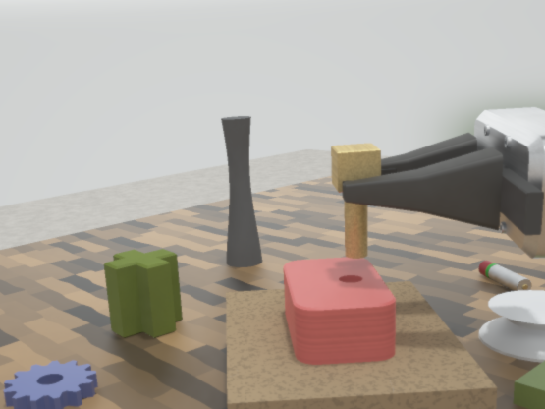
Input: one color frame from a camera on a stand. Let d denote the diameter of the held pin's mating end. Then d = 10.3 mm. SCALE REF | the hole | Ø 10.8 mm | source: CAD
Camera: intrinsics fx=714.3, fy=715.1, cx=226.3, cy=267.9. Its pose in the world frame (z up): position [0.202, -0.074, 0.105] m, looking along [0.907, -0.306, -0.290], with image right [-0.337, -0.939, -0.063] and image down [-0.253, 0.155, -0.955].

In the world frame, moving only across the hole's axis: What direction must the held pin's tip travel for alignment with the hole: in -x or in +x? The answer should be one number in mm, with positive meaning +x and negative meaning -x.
-9
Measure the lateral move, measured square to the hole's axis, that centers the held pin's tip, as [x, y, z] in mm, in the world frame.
[-8.8, 8.0, 0.0]
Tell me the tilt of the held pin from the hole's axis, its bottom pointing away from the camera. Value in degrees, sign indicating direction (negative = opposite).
2
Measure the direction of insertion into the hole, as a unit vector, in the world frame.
[0.00, 0.00, -1.00]
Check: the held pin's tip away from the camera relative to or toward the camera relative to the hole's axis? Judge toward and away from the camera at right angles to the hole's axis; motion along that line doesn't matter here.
Away
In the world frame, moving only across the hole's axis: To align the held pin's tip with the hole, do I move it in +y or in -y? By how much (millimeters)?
+y, 8 mm
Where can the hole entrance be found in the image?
(350, 278)
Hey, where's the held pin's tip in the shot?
(356, 255)
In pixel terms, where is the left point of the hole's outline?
(338, 279)
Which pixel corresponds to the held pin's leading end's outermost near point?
(356, 258)
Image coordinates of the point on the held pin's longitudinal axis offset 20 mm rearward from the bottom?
(355, 212)
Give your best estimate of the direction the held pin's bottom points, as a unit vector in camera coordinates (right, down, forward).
[0.07, 0.95, 0.32]
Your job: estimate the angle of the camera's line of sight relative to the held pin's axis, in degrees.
72°
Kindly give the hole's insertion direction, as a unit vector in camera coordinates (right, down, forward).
[0.06, 0.95, 0.29]
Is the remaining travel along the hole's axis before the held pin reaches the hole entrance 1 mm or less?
No
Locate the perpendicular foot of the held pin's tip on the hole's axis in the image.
(350, 262)
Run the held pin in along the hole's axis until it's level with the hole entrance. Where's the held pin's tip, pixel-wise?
(356, 271)
